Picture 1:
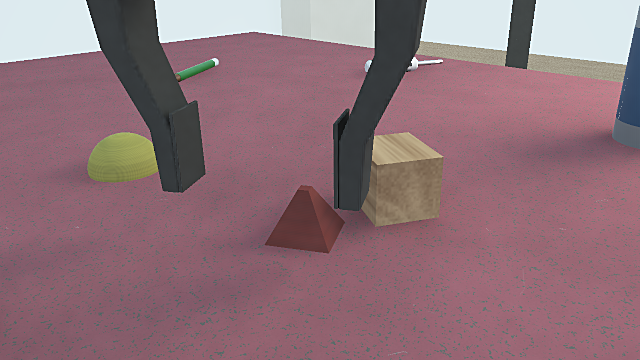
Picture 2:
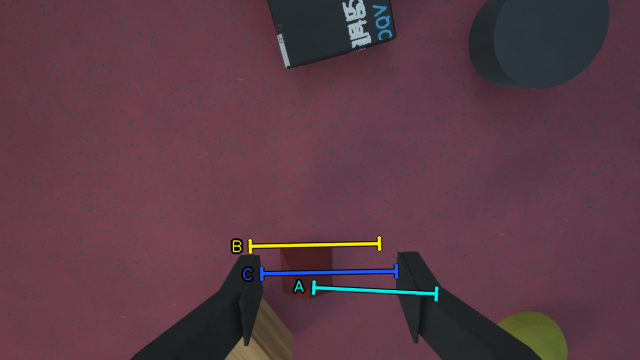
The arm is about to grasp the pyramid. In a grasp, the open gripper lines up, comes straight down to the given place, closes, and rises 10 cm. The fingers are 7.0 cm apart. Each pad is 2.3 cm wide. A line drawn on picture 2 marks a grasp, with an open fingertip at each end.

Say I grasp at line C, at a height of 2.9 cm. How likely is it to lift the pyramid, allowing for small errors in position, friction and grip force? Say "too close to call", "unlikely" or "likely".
unlikely
